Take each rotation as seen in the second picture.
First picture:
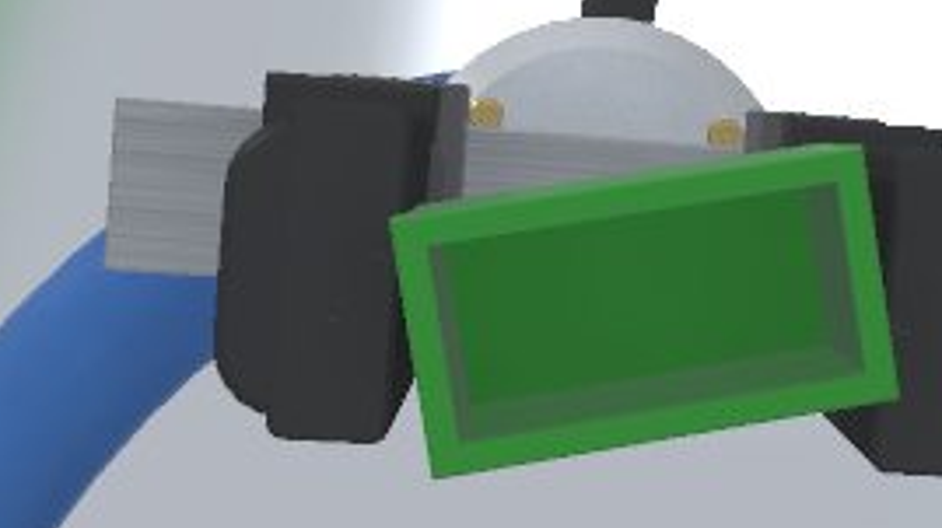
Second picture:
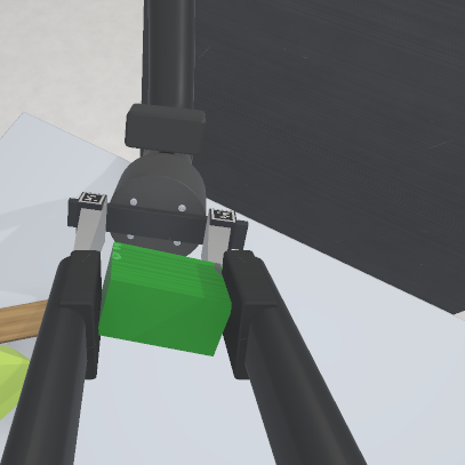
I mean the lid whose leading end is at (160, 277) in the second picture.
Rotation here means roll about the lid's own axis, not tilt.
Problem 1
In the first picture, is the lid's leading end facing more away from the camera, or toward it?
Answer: toward

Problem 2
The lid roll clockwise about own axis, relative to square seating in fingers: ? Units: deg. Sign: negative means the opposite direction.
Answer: 13

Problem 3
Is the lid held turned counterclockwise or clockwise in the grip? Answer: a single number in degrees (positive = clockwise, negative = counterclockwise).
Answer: 13
